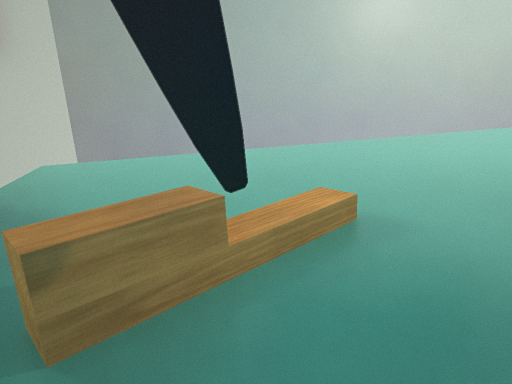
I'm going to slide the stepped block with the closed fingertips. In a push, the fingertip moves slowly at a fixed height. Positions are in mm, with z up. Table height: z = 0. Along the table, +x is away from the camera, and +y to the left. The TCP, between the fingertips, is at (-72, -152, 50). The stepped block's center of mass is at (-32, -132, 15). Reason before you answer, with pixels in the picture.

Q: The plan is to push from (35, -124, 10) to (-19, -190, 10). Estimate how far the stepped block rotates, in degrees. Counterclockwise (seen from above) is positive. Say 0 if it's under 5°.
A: Center of mass: (198, 243)
Path: (203, 205) to (327, 235)
Looking along the push, its line passes 47 mm left of the center of mass.
Pushing on the left turns it clockwise.
Answer: -32
